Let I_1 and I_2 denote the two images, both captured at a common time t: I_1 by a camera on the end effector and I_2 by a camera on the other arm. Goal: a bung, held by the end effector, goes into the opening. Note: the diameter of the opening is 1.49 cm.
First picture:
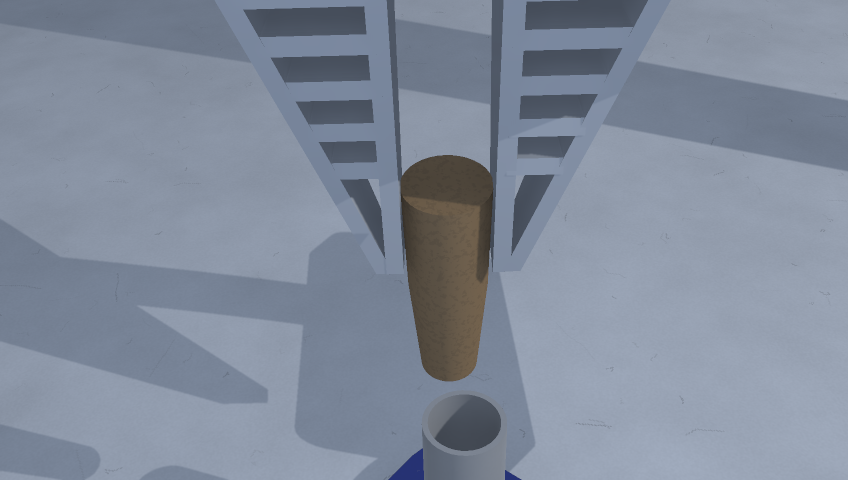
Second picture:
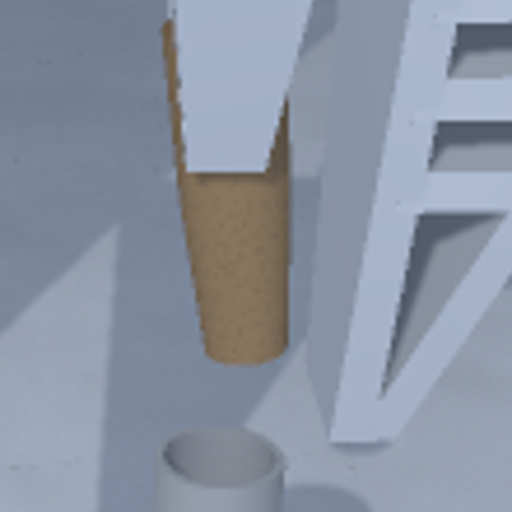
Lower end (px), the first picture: (449, 359)
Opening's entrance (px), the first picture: (464, 421)
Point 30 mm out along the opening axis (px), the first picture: (464, 310)
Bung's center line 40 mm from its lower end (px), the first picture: (446, 204)
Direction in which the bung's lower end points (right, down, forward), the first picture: [0.03, 0.72, 0.69]
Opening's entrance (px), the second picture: (219, 456)
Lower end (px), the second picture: (246, 347)
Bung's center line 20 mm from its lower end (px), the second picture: (236, 207)
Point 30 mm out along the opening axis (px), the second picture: (233, 251)
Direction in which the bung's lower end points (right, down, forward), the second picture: [0.15, 0.88, 0.44]
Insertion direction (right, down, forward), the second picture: [0.02, 0.89, 0.46]
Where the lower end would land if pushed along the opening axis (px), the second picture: (238, 446)
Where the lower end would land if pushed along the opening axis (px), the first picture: (449, 411)
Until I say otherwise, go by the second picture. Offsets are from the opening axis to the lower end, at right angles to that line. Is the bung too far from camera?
Yes
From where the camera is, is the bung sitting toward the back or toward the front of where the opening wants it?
back
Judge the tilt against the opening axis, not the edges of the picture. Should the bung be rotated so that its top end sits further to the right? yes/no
yes
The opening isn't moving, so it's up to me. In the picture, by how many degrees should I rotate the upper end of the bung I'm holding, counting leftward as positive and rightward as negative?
-7°
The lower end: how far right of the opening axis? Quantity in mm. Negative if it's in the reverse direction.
2
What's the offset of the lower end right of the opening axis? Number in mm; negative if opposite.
2
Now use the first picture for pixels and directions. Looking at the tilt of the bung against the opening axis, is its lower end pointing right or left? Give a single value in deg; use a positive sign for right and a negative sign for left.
0
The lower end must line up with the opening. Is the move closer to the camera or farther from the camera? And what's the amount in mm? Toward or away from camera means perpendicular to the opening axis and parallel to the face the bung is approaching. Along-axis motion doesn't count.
Closer, 3 mm
